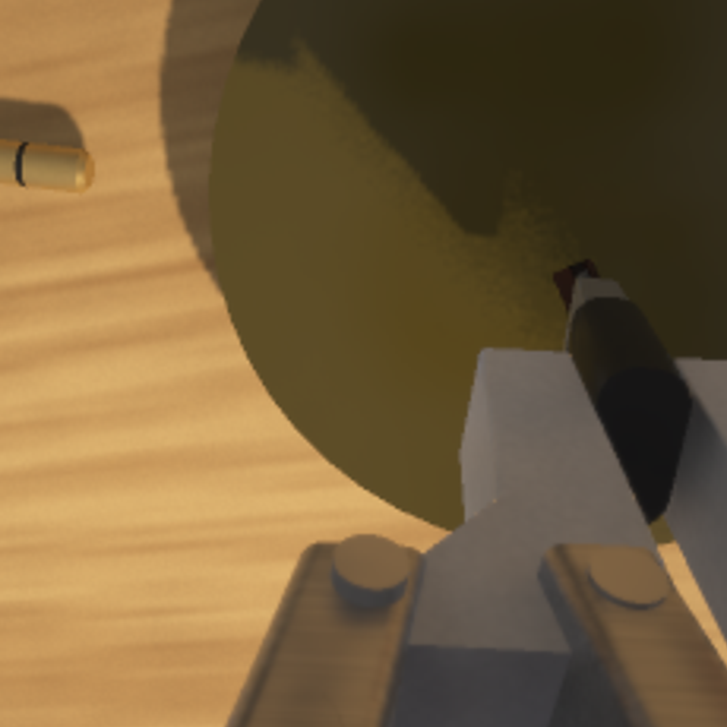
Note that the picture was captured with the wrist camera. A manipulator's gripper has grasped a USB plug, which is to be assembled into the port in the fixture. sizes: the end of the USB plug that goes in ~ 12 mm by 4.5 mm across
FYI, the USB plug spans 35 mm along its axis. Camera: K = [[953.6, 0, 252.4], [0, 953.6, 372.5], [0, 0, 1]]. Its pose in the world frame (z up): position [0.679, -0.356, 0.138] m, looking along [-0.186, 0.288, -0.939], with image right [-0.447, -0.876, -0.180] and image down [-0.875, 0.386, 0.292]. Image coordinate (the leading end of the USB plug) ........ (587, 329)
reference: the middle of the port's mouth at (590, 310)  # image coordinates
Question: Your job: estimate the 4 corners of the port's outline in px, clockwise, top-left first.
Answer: (551, 274), (591, 256), (628, 345), (589, 361)
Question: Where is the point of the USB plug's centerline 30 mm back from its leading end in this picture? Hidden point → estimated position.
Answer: (625, 428)
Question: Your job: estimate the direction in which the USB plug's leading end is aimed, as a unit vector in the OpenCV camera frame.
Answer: [0.21, -0.32, 0.92]
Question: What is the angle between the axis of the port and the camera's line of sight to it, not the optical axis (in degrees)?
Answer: 16 deg
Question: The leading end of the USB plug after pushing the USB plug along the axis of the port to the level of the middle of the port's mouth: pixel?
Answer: (569, 300)
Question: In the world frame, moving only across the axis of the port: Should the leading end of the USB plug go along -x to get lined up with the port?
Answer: yes
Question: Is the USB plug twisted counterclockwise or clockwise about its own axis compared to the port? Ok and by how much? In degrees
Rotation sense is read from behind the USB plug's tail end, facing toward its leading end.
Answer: clockwise, 31 deg
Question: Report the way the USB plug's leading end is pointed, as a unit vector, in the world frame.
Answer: [0.01, -0.05, -1.00]
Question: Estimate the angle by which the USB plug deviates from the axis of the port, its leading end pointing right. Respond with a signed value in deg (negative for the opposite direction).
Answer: +2
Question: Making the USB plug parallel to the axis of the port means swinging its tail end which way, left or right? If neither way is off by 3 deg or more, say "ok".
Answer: ok
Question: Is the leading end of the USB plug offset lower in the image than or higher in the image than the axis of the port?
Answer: higher
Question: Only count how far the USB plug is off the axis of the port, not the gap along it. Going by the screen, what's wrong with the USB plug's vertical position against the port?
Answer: It's high
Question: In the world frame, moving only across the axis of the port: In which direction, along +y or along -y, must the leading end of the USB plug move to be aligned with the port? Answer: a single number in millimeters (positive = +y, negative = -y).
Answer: -1.8
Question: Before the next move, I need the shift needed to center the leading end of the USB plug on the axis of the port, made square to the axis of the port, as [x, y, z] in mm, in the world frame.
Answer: [-2.3, -1.8, 0.0]
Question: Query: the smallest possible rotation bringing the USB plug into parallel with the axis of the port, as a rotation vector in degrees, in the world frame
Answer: [3, 1, 0]
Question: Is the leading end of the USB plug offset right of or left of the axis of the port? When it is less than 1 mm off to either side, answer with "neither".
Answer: left
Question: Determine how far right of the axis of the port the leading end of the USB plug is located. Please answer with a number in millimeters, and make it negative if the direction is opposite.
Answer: -2.7
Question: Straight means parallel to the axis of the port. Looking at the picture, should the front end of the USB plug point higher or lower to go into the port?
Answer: lower
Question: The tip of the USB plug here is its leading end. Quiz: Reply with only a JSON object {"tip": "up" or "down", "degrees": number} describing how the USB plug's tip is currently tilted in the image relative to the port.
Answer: {"tip": "up", "degrees": 2}
